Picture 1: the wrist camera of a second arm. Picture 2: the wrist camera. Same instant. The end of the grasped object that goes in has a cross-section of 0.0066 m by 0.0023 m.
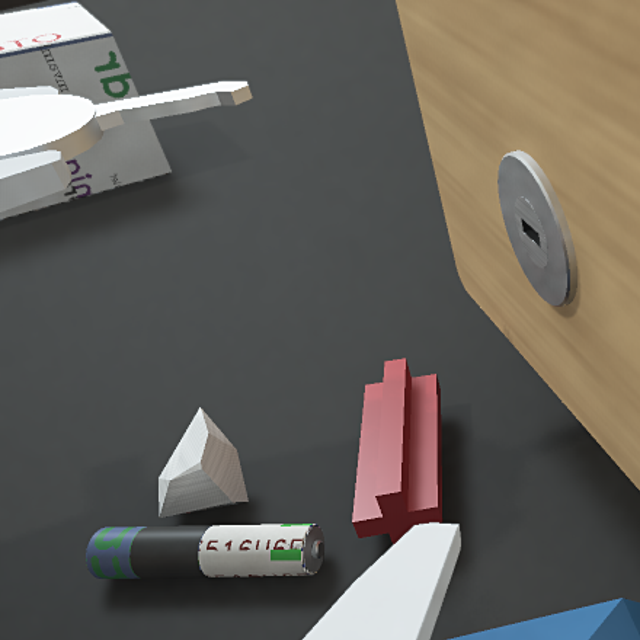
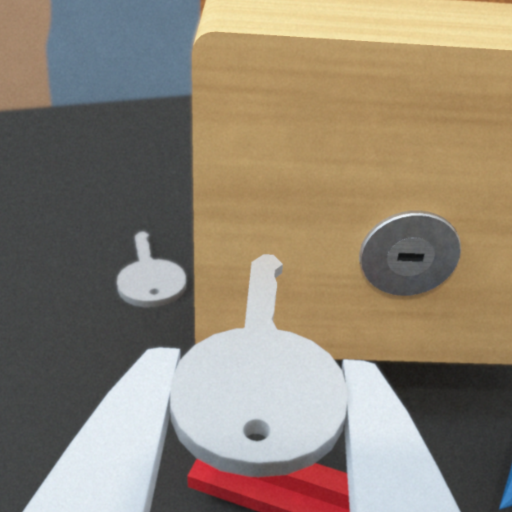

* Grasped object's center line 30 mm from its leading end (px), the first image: (47, 128)
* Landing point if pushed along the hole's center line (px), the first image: (425, 54)
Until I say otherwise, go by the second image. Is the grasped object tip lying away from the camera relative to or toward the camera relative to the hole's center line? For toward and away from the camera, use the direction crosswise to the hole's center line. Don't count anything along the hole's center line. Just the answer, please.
Toward
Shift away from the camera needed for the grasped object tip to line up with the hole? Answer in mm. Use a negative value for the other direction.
30
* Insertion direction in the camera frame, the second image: [-0.03, -0.57, 0.82]
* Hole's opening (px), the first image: (531, 232)
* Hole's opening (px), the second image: (410, 257)
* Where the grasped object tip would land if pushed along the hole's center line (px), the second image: (267, 184)
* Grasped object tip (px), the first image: (249, 89)
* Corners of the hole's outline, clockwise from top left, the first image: (521, 217), (539, 233), (541, 248), (523, 231)
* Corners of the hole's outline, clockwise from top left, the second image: (398, 252), (424, 253), (422, 261), (396, 260)
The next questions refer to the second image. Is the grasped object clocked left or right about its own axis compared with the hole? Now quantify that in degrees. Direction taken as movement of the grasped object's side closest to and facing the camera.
0°
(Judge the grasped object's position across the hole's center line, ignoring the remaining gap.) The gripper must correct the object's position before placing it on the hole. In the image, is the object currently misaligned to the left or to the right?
To the left
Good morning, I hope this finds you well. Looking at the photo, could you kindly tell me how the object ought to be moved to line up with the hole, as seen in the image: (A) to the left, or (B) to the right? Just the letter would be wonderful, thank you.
B
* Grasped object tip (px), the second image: (268, 259)
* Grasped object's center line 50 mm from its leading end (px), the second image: (254, 469)
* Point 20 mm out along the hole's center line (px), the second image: (426, 305)
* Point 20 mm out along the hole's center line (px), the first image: (418, 267)
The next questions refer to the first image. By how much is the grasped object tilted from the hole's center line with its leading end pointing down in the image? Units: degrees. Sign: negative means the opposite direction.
1
